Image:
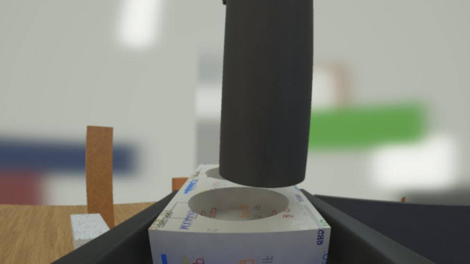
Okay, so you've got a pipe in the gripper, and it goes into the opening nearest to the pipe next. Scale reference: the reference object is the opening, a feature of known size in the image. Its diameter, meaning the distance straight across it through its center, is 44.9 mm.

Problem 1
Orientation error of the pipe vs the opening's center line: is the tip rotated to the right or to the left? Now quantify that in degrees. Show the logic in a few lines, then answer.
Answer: Tip at (262, 173)
50 mm back along its center line: (268, 63)
If it were straight, that would be at (261, 64)
The difference has a component of 6.6 px to the right
At about 2.22 px/mm, that's 6.6 / 2.22 = 3.0 mm
Its tail end leans asin(3.0 / 50) = 3° that way, so its tip points to the left
=> Left, 3°

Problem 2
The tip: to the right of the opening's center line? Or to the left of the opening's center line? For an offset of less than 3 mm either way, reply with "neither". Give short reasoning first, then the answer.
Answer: Tip at (262, 173), opening at (238, 200)
Gap along the axis ≈ 11.0 mm
Pushed straight in, it lands at (261, 195)
Its miss has a component of 23.3 px to the right
Scale that way ≈ 2.19 px/mm
Offset = 23.3 / 2.19 = 10.6 mm
=> Right

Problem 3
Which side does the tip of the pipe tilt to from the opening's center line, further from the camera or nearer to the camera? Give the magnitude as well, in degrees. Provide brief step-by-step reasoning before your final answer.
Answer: Tip at (262, 173)
50 mm back along its center line: (268, 63)
If it were straight, that would be at (261, 64)
The difference has a component of 1.6 px nearer to the camera
At about 0.47 px/mm, that's 1.6 / 0.47 = 3.4 mm
Its tail end leans asin(3.4 / 50) = 4° that way, so its tip points further from the camera
=> Further, 4°

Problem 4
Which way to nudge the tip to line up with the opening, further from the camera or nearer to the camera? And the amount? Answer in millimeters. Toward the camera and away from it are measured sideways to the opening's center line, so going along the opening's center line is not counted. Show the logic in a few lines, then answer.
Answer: Tip at (262, 173), opening at (238, 200)
Gap along the axis ≈ 11.0 mm
Pushed straight in, it lands at (261, 195)
Its miss has a component of 5.0 px further from the camera
Scale that way ≈ 0.7 px/mm
Offset = 5.0 / 0.7 = 7.1 mm
=> Nearer, 7.1 mm
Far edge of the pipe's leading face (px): (260, 162)
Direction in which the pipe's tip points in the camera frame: [-0.04, 0.99, 0.13]
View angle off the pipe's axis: 73°
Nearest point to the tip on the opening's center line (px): (238, 176)
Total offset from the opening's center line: 12.8 mm
